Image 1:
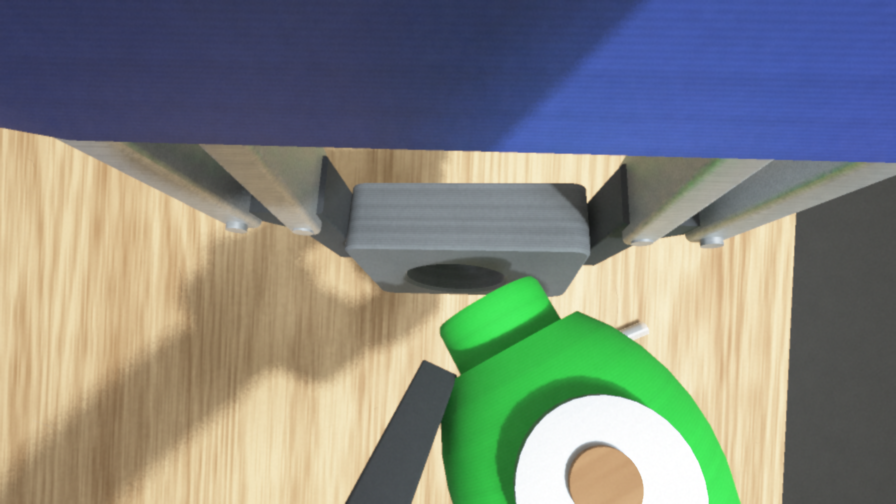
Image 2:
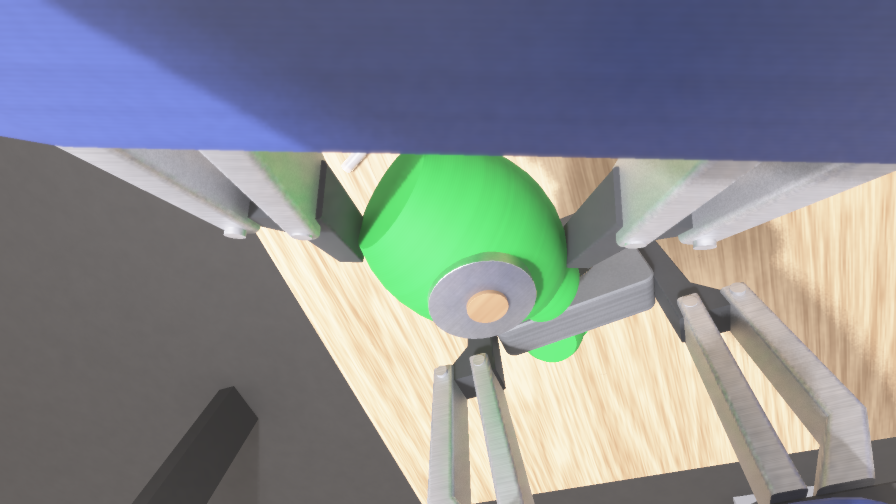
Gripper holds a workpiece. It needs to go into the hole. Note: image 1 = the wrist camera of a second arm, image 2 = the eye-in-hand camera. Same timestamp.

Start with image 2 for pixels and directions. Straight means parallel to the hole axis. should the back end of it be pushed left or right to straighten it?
right

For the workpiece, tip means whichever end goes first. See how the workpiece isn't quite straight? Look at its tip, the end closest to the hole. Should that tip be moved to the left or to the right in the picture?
Left

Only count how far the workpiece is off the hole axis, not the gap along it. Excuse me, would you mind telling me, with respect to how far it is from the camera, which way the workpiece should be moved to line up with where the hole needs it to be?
Farther from the camera

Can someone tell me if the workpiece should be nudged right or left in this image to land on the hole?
It should be nudged right.

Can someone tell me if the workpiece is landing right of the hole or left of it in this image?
It's landing left of it.
